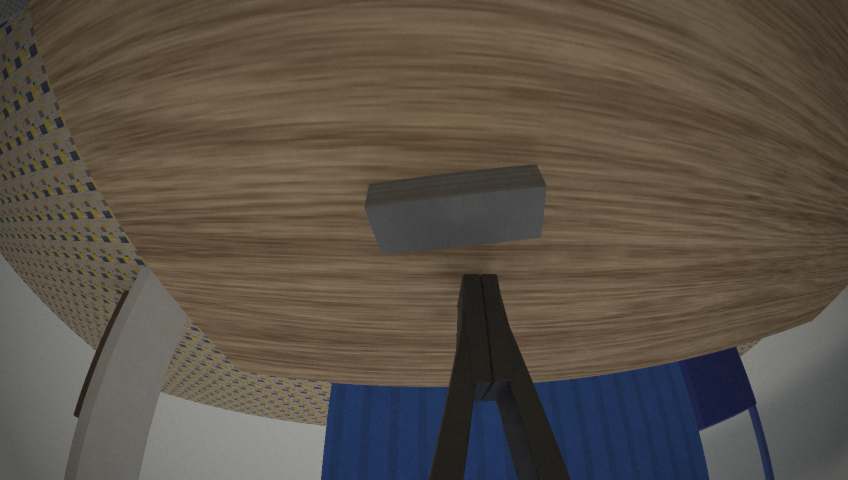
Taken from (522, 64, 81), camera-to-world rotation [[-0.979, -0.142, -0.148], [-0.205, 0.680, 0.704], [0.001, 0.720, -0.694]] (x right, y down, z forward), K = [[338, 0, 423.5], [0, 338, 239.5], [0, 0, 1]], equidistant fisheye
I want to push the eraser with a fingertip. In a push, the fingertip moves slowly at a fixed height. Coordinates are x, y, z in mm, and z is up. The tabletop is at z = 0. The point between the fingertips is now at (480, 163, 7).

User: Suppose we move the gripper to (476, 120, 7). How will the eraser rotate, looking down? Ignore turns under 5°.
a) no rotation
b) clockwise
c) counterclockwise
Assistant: c

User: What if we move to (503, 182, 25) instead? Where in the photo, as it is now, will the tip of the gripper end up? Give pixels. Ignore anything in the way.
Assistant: (409, 348)
